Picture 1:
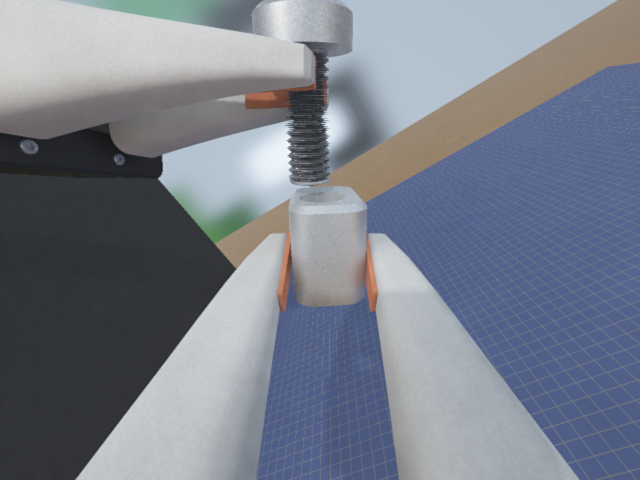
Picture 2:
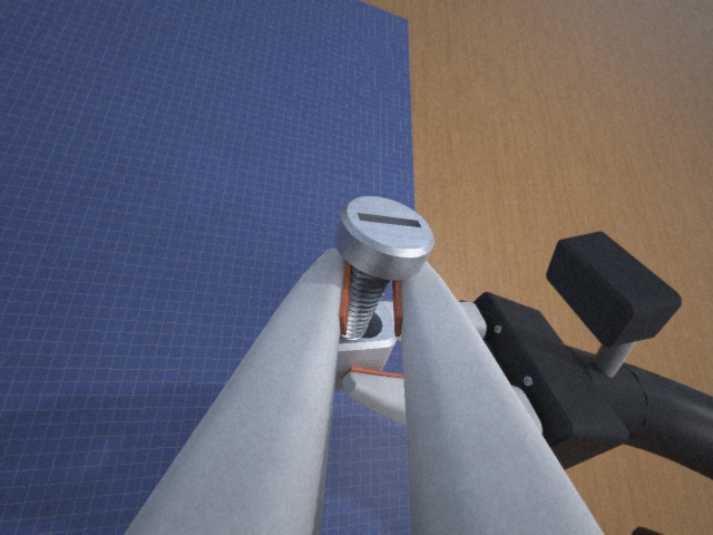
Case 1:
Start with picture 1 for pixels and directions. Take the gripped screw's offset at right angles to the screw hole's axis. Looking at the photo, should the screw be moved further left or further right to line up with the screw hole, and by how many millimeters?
Further right, 4.3 mm
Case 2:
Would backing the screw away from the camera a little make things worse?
Yes
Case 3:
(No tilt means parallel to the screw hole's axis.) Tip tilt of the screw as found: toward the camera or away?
As found, the tip is tilted 4° away from the camera.
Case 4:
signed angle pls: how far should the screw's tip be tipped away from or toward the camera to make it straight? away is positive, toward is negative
-4°
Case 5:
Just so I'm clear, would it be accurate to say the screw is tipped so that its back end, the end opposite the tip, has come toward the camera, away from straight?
Yes
